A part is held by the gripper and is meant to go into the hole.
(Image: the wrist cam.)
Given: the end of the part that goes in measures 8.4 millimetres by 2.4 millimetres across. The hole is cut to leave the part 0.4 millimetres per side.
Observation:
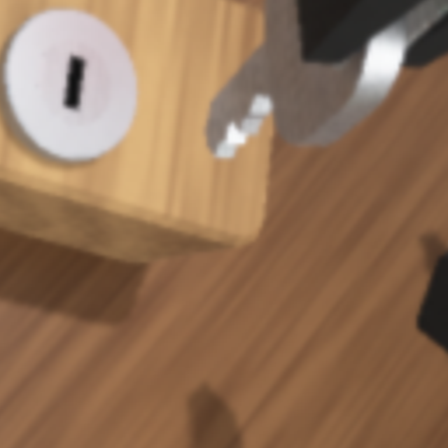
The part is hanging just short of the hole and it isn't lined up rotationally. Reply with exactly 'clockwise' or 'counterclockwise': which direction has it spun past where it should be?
counterclockwise
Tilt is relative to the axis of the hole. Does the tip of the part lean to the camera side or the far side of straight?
It leans to the far side, by 14.9°.
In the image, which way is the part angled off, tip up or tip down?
Tip down
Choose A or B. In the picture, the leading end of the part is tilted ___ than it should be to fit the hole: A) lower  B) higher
A
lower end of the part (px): [214, 138]
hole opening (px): [74, 82]
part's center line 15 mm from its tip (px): [256, 94]
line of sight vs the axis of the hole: 36.5°
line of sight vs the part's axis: 29.4°
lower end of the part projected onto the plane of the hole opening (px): [82, 176]
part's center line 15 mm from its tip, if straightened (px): [293, 114]
